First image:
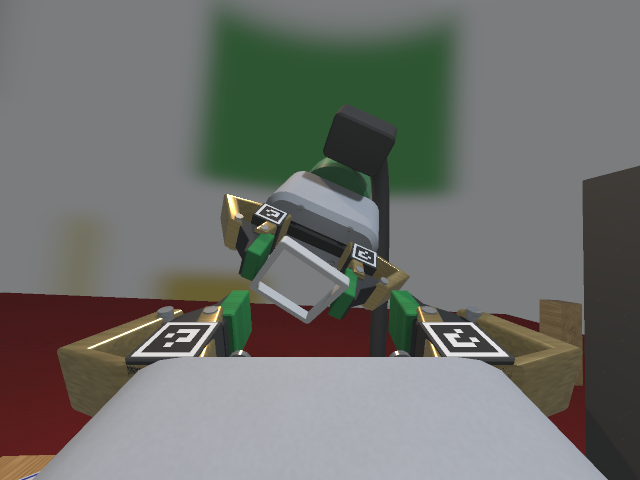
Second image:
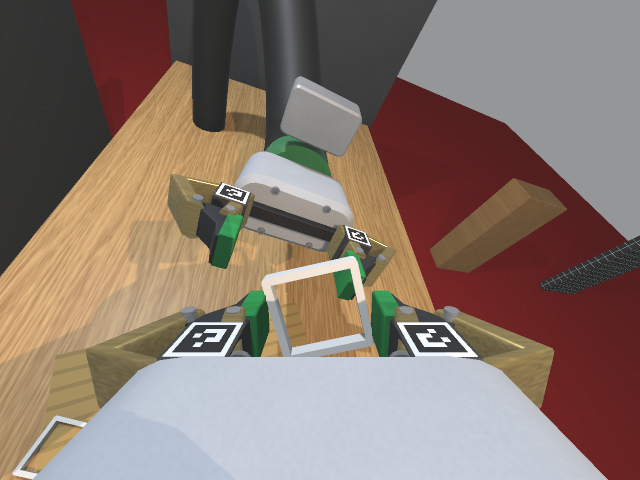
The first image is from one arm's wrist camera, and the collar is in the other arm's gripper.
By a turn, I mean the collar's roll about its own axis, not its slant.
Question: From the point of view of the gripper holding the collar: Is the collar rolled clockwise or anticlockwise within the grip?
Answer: Anticlockwise
